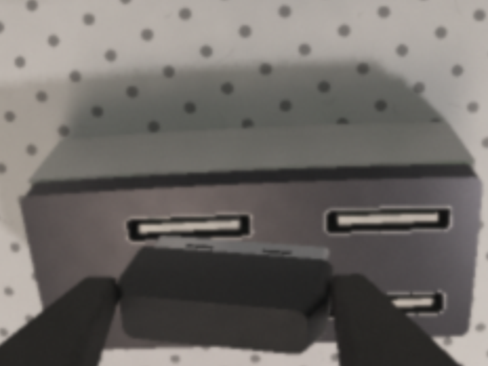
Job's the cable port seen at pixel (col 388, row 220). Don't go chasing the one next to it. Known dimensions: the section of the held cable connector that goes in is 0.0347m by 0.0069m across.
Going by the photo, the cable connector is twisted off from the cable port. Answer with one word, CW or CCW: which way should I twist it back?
CCW
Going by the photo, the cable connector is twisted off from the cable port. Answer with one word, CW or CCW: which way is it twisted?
CW
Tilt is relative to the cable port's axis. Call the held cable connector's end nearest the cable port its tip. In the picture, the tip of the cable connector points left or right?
right
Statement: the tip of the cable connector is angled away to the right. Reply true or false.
true
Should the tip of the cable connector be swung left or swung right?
It should be swung left.
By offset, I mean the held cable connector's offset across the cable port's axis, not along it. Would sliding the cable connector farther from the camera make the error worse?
No
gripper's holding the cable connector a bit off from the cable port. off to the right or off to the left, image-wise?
to the left
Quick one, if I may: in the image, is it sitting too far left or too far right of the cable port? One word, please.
left
